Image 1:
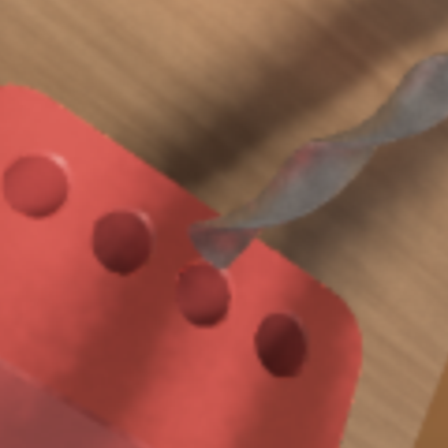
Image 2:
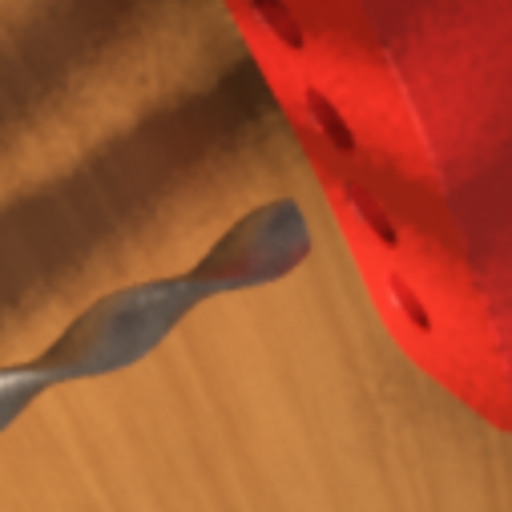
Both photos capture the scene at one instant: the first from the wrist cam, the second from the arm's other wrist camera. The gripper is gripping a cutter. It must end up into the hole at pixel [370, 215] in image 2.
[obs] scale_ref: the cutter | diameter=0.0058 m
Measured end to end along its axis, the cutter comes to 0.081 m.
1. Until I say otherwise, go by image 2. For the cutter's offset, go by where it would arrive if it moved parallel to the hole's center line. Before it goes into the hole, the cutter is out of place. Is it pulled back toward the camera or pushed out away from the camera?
Pulled back
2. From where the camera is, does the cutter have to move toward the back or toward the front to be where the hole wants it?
back
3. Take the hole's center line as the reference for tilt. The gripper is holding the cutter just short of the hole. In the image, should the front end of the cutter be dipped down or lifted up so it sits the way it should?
up
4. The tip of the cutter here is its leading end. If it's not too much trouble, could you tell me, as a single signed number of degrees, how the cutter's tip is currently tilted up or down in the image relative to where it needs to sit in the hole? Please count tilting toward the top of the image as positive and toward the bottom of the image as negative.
-8°
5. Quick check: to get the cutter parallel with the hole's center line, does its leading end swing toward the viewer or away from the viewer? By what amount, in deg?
0 degrees
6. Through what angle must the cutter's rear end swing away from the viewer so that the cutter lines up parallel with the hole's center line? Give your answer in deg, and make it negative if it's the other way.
0
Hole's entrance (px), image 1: [124, 239]
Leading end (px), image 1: [208, 247]
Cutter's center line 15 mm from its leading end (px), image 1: [329, 162]
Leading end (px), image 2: [300, 224]
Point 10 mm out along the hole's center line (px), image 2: [287, 284]
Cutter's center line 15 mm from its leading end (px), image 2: [148, 313]
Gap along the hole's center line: 7.3 mm
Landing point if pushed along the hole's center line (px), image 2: [362, 172]
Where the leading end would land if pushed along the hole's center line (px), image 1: [159, 287]
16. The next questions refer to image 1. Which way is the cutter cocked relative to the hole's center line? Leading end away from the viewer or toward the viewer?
Toward
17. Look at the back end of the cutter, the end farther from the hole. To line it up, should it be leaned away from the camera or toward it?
Toward it
